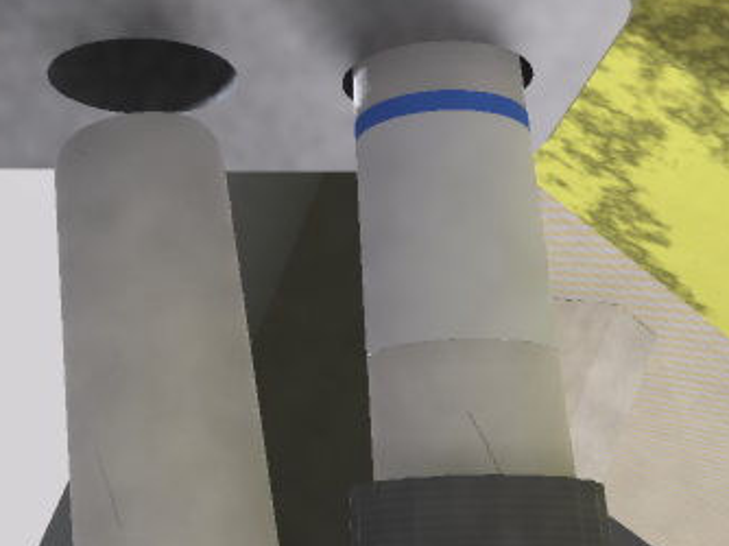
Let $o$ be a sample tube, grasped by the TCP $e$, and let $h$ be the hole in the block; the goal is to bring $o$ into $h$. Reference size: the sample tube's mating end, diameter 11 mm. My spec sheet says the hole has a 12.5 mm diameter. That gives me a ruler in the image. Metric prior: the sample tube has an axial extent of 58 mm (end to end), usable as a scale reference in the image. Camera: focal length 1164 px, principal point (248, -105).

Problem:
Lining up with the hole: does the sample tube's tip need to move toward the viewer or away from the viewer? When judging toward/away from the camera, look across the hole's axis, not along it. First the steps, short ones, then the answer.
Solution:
Tip at (137, 146), hole at (143, 78)
Gap along the axis ≈ 3.6 mm
Pushed straight in, it lands at (140, 95)
Its miss has a component of 16.7 px away from the viewer
Scale that way ≈ 5.91 px/mm
Offset = 16.7 / 5.91 = 2.8 mm
So: Toward
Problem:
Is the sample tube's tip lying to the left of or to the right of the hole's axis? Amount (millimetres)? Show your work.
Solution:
Tip at (137, 146), hole at (143, 78)
Gap along the axis ≈ 3.6 mm
Pushed straight in, it lands at (140, 95)
Its miss has a component of 2.0 px to the left
Scale that way ≈ 15.1 px/mm
Offset = 2.0 / 15.1 = 0.1 mm
So: 0.1 mm left
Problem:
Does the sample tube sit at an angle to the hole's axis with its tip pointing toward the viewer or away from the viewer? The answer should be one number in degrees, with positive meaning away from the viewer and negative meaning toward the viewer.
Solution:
5
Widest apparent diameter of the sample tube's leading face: 150 px
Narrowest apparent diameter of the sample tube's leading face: 64 px
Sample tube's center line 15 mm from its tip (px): (160, 384)
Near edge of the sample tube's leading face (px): (138, 112)
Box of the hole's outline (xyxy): [47, 38, 237, 114]
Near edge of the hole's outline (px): (145, 38)
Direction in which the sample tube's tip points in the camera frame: [-0.15, -0.79, 0.59]
